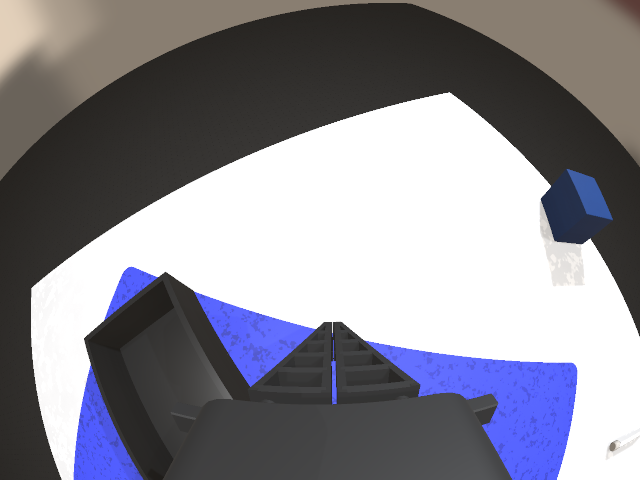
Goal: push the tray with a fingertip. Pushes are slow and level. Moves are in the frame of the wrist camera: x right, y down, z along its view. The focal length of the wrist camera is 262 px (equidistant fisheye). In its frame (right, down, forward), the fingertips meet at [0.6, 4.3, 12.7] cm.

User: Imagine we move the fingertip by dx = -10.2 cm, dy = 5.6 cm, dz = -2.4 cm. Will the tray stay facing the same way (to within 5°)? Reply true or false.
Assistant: false

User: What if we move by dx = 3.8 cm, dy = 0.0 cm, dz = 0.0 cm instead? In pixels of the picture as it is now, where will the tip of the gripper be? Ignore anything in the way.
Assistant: [404, 323]

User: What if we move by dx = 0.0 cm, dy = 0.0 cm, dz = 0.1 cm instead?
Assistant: [332, 325]
